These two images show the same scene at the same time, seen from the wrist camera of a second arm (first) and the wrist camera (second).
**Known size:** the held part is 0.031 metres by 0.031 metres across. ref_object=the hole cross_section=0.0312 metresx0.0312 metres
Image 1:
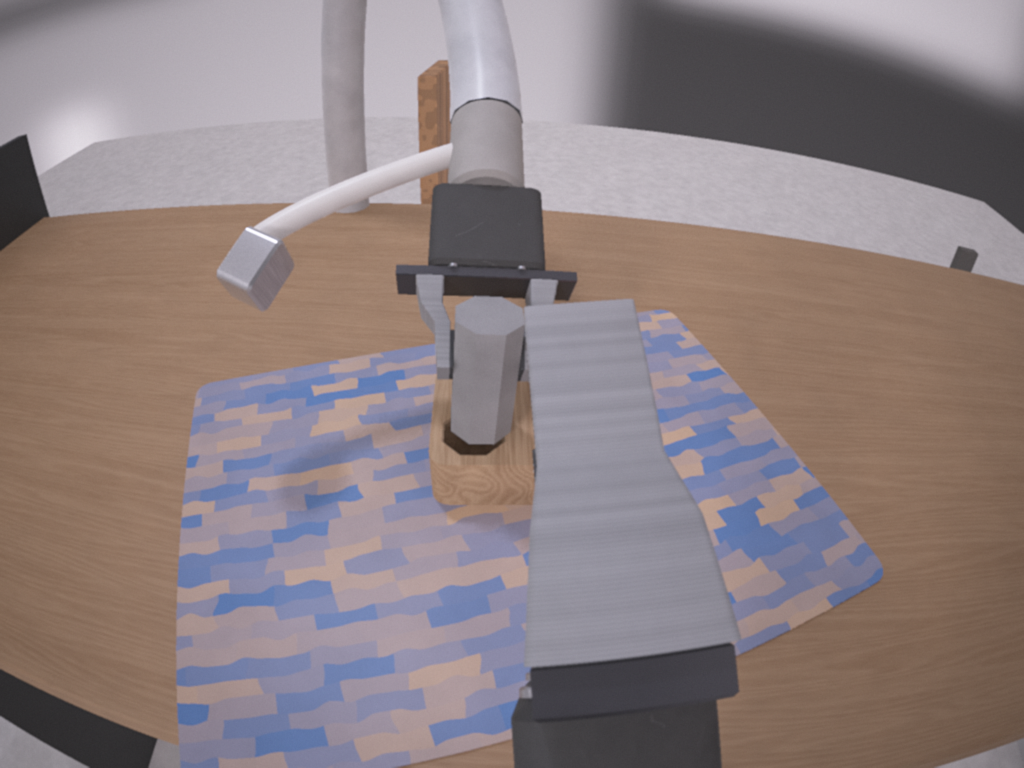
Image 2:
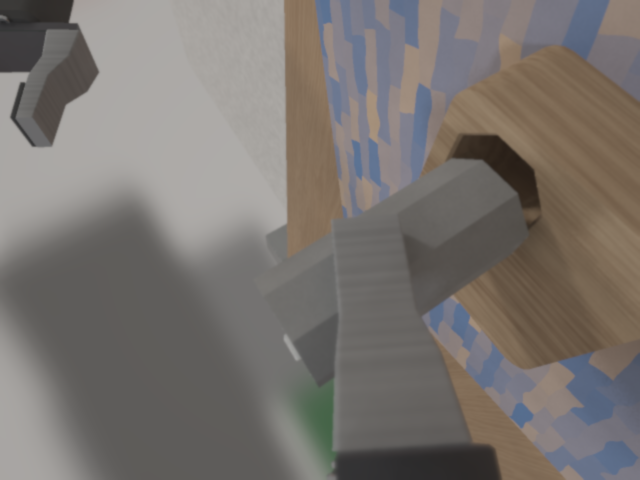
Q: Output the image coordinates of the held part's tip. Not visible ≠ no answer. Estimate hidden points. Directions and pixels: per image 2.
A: [481, 206]

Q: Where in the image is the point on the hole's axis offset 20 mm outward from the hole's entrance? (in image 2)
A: [436, 218]

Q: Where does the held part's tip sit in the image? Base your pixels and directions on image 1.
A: [480, 422]

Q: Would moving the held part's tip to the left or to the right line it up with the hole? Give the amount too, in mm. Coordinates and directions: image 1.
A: 3.6 mm left

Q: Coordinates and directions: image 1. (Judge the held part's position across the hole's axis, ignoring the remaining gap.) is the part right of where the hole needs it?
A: yes

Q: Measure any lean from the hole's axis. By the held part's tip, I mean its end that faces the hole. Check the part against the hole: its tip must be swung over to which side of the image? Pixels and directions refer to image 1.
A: Right

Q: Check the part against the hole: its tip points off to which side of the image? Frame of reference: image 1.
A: Left

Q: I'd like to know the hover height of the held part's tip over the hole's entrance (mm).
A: 4.0

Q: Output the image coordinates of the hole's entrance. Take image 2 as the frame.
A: [488, 186]

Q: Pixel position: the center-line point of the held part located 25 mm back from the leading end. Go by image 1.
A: [483, 386]

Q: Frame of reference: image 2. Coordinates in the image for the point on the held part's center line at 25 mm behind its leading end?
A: [414, 249]

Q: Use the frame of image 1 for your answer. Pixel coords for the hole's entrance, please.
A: [473, 432]

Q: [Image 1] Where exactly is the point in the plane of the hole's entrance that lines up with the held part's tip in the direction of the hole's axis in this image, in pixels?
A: [480, 428]

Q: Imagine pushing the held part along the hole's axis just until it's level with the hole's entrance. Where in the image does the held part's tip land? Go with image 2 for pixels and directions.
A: [491, 200]

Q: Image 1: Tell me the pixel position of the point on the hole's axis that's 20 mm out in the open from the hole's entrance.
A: [473, 404]

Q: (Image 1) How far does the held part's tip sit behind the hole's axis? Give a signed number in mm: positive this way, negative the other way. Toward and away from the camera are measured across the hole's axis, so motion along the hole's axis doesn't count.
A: 3.0

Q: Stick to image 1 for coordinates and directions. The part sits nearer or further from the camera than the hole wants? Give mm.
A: Further, 3.0 mm.

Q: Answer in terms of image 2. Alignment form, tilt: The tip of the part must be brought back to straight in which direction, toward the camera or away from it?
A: The tip must be brought back 3° away from the camera.

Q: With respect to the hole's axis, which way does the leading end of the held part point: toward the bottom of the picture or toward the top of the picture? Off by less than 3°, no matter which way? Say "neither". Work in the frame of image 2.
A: neither
